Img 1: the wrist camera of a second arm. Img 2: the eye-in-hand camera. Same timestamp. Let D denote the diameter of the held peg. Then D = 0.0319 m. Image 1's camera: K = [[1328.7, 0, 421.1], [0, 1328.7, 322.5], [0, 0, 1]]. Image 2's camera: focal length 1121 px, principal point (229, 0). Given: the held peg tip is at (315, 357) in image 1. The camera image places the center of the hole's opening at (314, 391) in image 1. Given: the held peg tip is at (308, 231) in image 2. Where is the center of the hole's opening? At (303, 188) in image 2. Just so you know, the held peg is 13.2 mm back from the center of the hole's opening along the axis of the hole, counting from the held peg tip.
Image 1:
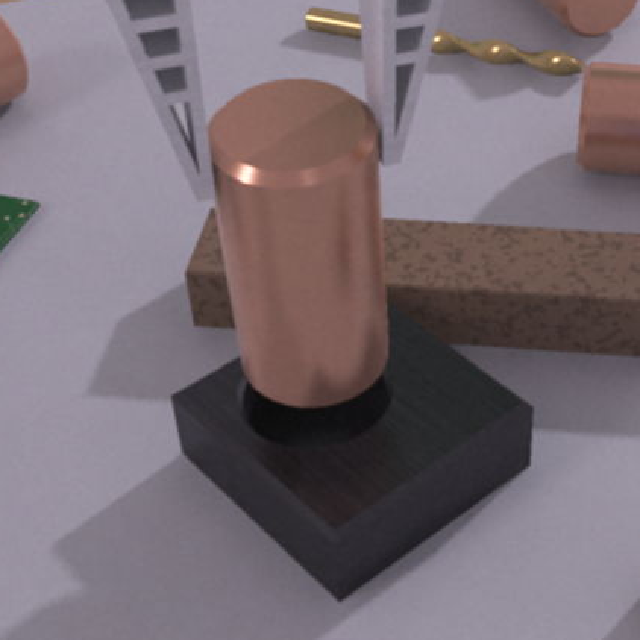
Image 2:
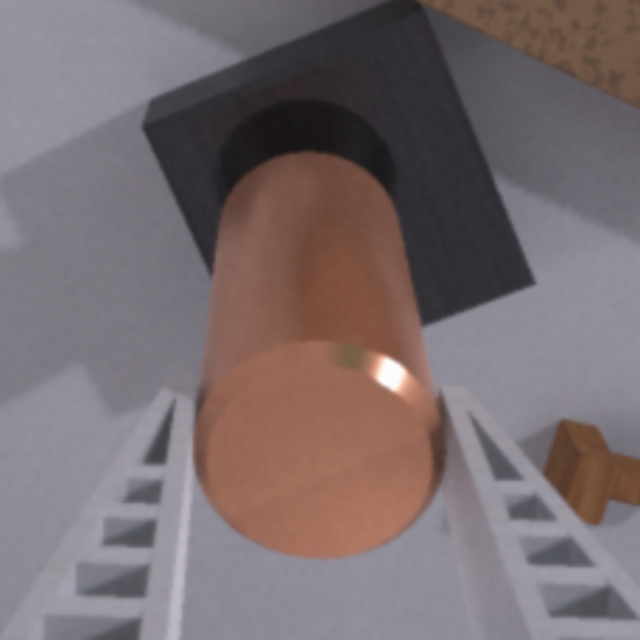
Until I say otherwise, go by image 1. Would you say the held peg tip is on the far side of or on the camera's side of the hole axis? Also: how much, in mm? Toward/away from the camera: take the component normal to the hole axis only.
camera's side, 3.0 mm
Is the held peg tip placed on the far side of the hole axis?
no
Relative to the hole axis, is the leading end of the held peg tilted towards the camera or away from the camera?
away
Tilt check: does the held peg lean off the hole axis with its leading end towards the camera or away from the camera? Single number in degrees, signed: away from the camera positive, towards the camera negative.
4
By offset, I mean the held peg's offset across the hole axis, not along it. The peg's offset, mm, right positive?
0.9 mm
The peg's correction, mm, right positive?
-0.9 mm
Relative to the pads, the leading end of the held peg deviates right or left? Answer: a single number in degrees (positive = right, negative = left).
1
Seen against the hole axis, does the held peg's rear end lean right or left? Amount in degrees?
0 degrees
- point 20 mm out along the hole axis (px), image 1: (308, 325)
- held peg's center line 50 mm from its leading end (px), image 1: (296, 179)
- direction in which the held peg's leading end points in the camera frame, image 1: [0.02, 0.70, 0.72]
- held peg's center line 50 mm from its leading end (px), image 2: (316, 399)
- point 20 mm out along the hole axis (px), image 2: (308, 229)
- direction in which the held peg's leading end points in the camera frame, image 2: [0.05, -0.26, 0.97]
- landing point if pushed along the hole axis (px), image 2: (305, 204)
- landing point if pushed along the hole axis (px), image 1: (319, 400)
